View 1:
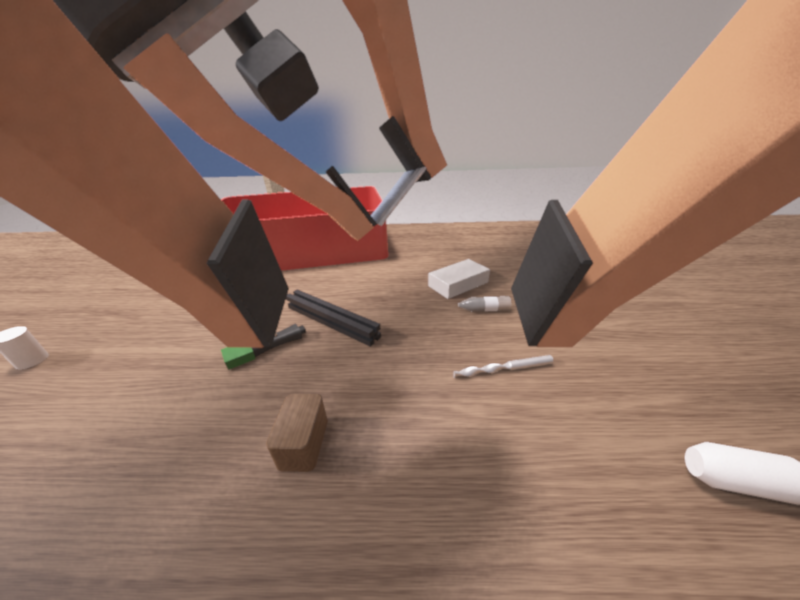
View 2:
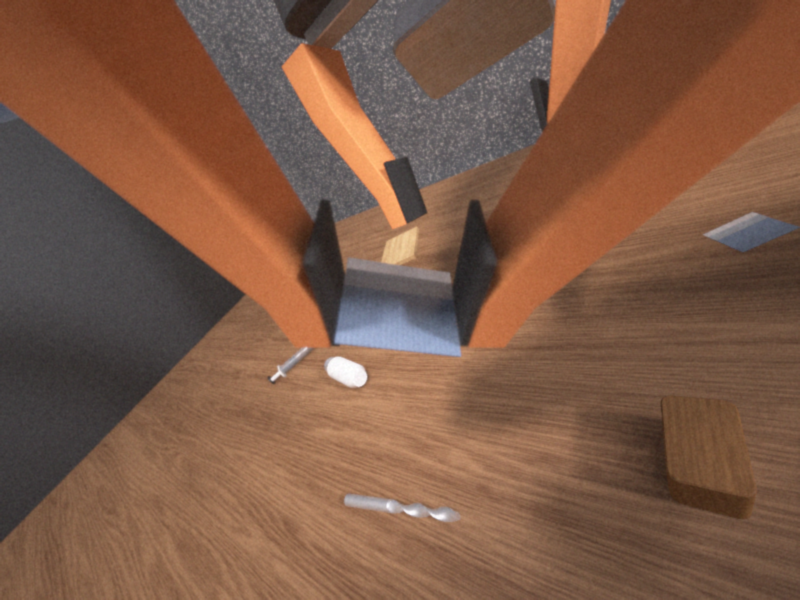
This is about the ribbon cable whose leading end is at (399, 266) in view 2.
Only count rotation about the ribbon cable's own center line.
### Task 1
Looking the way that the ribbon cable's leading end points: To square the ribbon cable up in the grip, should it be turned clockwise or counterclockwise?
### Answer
counterclockwise
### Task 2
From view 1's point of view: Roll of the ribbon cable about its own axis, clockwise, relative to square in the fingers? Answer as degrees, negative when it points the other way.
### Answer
-12
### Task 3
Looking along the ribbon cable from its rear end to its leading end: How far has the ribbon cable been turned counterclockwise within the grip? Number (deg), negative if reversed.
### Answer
-12
